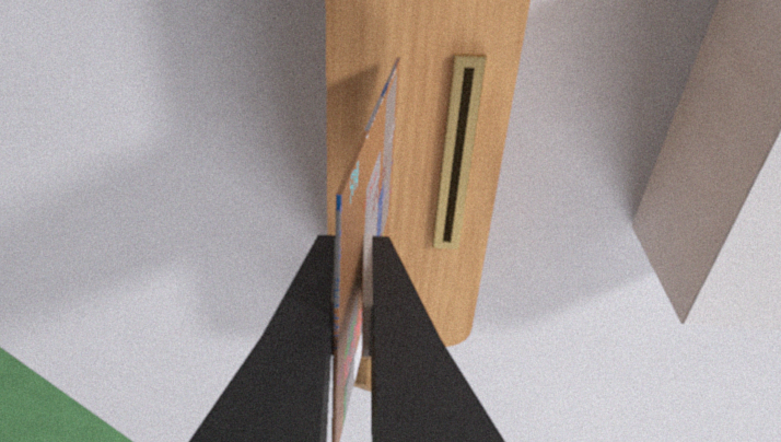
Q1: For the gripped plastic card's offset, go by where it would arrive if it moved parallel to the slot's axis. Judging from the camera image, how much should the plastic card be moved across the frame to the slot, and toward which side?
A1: 17.9 mm toward the right
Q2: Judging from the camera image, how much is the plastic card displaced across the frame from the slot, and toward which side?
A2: 17.9 mm toward the left
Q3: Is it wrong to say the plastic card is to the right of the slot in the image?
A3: Yes
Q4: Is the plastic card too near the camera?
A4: Yes
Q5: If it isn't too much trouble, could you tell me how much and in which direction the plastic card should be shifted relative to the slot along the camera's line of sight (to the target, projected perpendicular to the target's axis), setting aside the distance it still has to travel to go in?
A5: 6.2 mm away from the camera
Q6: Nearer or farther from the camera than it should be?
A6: nearer
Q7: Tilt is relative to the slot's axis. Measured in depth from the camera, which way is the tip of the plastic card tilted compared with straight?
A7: Away from the camera
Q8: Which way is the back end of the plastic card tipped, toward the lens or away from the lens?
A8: Toward the lens
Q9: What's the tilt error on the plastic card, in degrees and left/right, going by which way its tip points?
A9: 5.2° right
